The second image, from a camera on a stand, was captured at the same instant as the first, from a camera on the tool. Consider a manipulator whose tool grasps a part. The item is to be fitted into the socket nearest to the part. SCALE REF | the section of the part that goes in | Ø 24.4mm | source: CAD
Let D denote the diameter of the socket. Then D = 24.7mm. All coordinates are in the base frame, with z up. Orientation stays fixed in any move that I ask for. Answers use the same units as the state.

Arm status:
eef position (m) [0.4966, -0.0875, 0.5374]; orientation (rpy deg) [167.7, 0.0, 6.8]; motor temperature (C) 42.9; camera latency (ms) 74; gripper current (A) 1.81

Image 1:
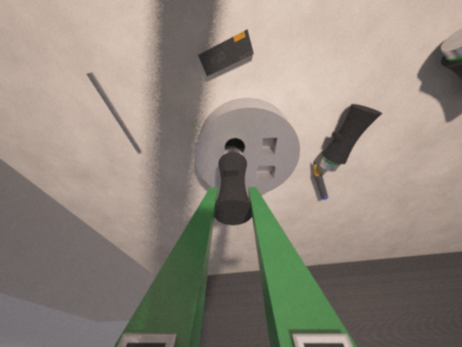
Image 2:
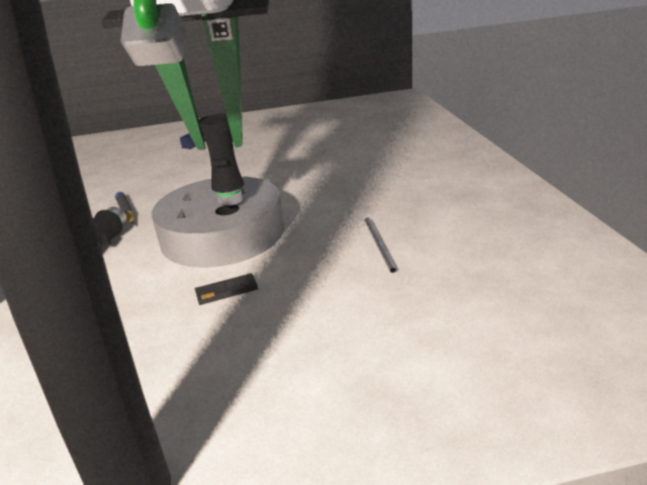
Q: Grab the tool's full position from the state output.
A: [0.4966, -0.0875, 0.5374]
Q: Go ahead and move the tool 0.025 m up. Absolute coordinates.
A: [0.4966, -0.0875, 0.5624]
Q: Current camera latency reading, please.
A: 74 ms
